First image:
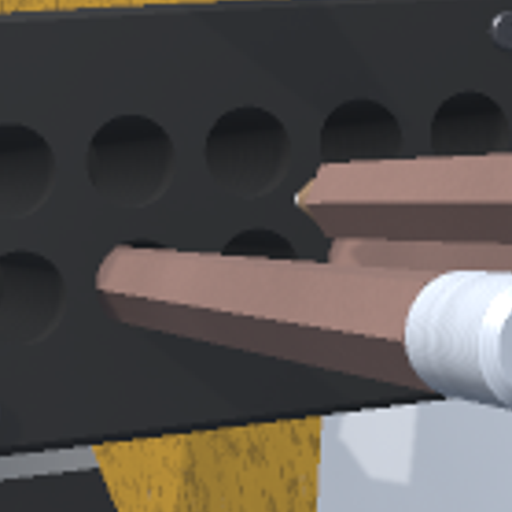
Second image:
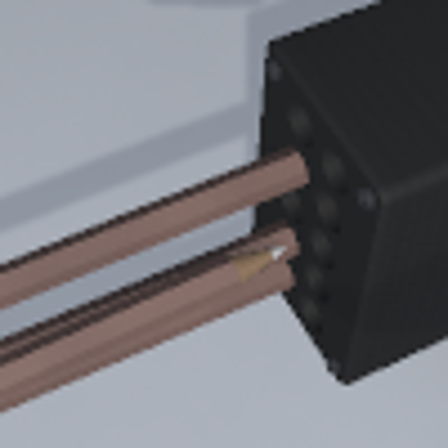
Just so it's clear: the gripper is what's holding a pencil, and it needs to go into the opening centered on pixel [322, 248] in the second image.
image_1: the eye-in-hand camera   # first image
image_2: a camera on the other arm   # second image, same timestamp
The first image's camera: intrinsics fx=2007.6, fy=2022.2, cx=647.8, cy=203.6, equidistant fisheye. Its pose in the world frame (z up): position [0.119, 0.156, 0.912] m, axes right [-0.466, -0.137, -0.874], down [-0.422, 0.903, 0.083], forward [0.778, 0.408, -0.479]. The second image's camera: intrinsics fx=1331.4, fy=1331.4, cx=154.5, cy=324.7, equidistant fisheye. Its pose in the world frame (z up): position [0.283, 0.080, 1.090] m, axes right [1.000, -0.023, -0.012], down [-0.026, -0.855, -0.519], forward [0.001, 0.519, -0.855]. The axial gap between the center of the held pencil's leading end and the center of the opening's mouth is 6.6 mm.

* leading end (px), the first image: (297, 200)
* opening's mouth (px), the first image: (248, 152)
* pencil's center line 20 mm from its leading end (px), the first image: (368, 199)
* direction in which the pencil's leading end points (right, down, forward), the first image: [-0.53, 0.00, 0.85]
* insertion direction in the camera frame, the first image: [-0.48, 0.00, 0.88]
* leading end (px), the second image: (283, 248)
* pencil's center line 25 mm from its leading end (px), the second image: (186, 292)
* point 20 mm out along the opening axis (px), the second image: (245, 281)
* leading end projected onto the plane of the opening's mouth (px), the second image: (308, 238)
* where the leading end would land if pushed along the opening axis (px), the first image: (279, 200)
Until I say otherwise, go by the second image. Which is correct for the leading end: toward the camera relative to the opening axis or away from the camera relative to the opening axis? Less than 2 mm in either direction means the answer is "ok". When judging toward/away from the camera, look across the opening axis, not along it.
away
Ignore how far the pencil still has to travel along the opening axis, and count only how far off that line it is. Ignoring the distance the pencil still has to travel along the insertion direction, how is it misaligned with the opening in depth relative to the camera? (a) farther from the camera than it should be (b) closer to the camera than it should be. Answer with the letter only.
a
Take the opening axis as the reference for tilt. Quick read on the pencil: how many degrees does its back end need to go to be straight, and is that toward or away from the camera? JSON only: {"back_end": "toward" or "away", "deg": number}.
{"back_end": "toward", "deg": 3}
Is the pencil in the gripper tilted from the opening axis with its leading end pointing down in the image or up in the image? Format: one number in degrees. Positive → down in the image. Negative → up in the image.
-1
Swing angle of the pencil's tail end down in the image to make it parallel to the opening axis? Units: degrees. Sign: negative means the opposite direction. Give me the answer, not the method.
-1
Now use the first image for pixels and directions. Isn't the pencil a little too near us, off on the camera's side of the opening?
No
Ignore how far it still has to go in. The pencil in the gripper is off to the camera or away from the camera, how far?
Away from the camera, 3.6 mm.
